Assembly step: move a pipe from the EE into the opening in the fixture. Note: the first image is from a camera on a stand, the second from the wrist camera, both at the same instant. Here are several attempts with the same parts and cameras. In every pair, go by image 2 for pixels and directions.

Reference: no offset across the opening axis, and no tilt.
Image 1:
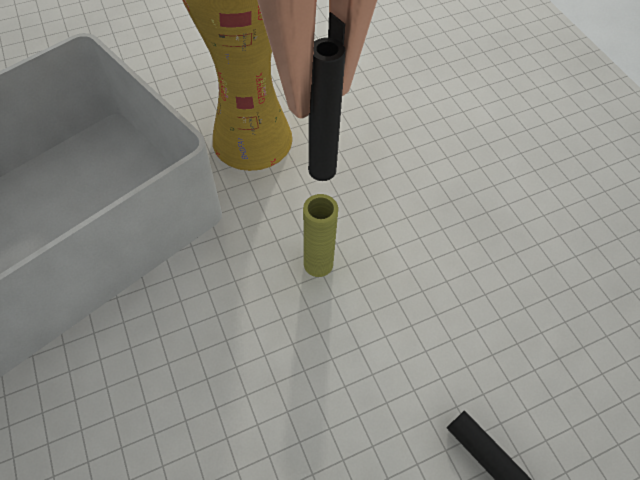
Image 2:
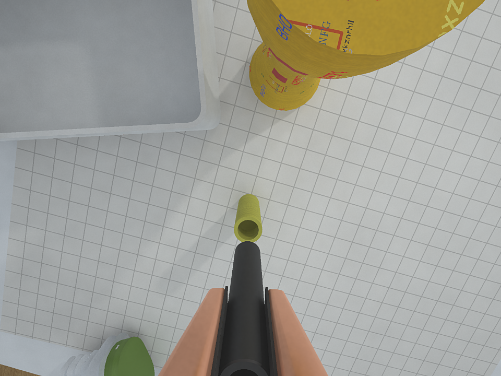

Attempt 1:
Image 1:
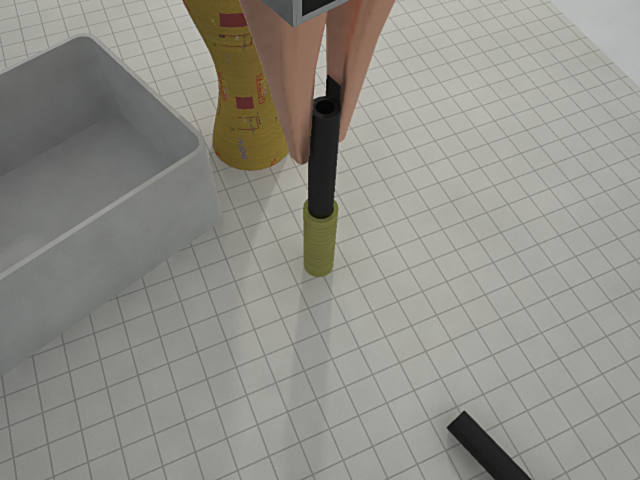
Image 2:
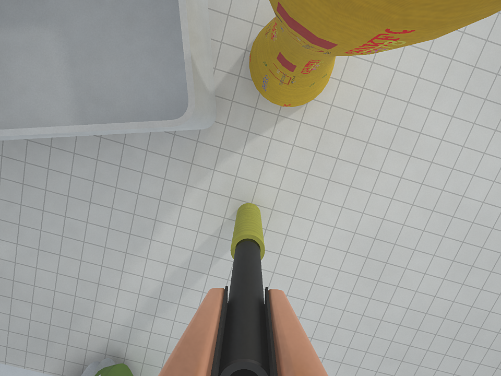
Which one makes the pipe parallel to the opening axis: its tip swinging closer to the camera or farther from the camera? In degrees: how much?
0 degrees

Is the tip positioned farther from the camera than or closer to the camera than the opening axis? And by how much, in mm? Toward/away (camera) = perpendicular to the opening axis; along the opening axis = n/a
0 mm
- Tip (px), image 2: (247, 253)
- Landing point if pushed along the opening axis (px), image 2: (247, 250)
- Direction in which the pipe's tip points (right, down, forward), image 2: [0.00, -0.21, 0.98]
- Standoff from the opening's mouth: 2 mm

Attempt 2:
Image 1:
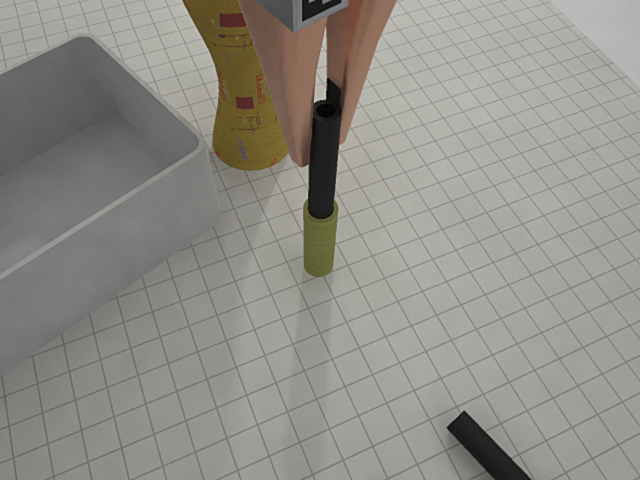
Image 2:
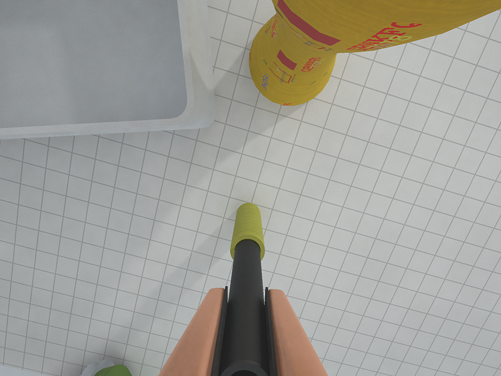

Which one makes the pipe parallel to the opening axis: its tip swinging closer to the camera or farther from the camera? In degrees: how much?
0 degrees

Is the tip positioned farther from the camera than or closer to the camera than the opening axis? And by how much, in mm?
0 mm
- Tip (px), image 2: (247, 252)
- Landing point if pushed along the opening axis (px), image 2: (247, 251)
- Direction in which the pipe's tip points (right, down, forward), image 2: [0.00, -0.22, 0.97]
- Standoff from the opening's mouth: 1 mm
